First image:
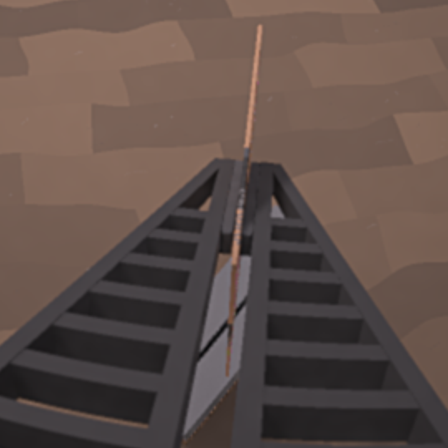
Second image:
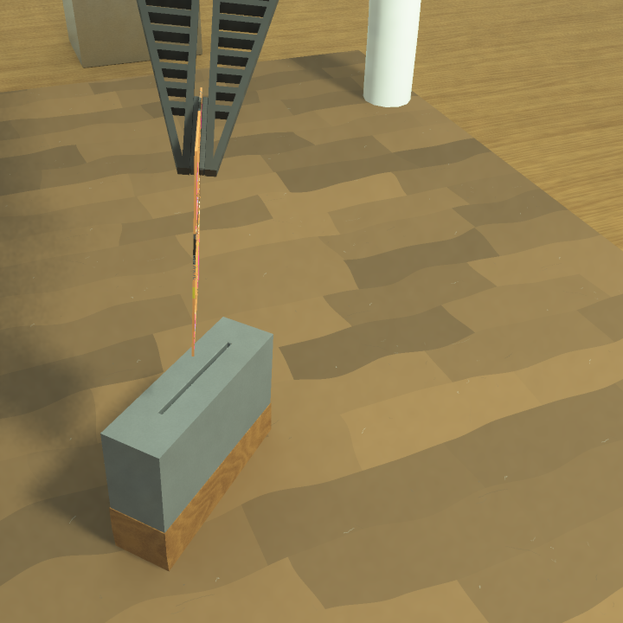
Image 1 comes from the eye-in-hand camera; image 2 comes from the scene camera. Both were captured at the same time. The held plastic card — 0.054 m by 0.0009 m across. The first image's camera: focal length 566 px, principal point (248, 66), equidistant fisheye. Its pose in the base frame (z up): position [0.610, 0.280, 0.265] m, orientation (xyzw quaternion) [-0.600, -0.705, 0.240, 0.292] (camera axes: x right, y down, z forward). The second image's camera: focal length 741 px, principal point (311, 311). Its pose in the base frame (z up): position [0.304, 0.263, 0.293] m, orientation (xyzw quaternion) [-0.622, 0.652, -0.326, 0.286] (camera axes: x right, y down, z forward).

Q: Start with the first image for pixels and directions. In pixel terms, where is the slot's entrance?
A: (230, 319)

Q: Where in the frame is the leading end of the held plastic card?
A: (236, 293)

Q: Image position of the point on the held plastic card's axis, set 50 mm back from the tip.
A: (242, 219)

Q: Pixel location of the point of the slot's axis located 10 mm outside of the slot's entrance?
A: (232, 311)

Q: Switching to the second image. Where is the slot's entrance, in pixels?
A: (196, 375)

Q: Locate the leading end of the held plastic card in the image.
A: (195, 314)

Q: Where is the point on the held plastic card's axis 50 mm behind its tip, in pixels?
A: (197, 207)

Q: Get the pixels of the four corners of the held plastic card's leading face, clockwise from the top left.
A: (196, 278), (198, 278), (194, 354), (191, 354)

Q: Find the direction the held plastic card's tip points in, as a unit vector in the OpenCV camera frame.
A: [-0.11, 0.79, 0.60]

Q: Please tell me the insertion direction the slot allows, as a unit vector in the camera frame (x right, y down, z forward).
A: [-0.06, 0.82, 0.57]

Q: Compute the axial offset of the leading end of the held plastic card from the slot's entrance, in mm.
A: 33 mm

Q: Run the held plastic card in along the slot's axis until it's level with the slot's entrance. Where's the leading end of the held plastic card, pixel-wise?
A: (197, 375)

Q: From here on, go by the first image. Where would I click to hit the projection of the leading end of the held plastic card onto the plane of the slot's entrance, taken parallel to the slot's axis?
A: (230, 320)

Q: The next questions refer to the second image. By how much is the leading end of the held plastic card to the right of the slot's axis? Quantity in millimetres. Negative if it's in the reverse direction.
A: 0

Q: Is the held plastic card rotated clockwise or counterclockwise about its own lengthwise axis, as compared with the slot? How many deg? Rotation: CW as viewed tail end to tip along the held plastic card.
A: counterclockwise, 31.0°

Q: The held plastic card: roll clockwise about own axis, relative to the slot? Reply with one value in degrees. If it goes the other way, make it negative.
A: -31.0

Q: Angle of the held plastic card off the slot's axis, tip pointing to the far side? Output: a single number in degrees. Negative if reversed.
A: 2.5

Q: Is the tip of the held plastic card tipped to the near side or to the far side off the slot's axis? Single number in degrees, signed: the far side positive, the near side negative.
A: 2.5
